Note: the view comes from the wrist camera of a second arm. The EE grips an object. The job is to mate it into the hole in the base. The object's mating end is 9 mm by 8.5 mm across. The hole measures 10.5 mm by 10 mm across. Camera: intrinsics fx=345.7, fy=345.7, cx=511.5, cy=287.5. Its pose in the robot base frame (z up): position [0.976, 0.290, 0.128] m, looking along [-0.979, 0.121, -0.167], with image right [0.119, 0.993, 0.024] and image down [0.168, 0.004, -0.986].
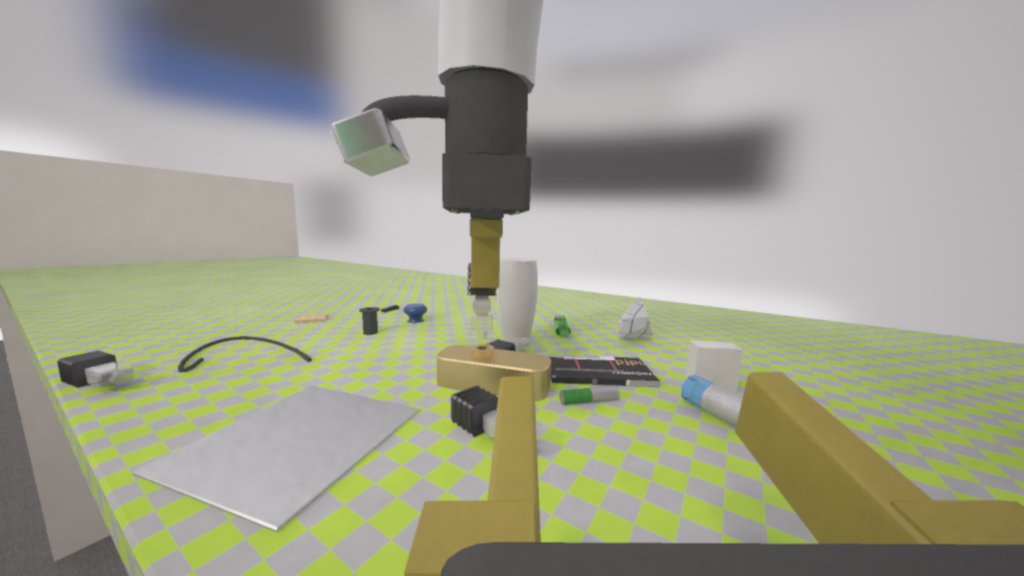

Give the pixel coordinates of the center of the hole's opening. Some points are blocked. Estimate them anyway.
(482, 347)
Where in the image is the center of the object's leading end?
(481, 338)
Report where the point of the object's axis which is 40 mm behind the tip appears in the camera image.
(481, 290)
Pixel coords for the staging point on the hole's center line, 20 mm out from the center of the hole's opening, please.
(482, 324)
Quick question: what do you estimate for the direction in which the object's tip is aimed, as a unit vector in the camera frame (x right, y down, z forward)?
[-0.02, 0.99, 0.17]
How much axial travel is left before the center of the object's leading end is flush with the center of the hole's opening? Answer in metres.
0.0065 m
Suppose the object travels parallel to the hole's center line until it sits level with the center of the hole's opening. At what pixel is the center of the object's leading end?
(481, 345)
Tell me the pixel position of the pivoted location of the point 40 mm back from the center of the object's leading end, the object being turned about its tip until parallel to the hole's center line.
(481, 290)
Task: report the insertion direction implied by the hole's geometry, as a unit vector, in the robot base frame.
[0.00, 0.00, -1.00]
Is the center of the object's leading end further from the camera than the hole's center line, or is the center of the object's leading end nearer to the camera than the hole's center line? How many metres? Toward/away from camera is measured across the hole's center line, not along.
Hard to tell from this view: probably between 0.0000 m and 0.0100 m further. A closer look or another angle would help.
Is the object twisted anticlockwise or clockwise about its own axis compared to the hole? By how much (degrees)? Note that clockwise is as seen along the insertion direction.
Can't tell exactly from this view: probably between 9.0° clockwise and 34.0° anticlockwise. A closer look or another angle would help.
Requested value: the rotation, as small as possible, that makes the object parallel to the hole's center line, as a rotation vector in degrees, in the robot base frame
[0, 0, 0]
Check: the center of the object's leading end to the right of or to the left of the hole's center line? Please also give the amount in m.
Left, 0.0008 m
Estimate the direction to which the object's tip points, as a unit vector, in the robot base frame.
[0.00, 0.00, -1.00]
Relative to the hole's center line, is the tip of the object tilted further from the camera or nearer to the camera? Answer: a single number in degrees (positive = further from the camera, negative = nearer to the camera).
0.0
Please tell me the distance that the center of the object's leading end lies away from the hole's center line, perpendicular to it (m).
0.0058 m
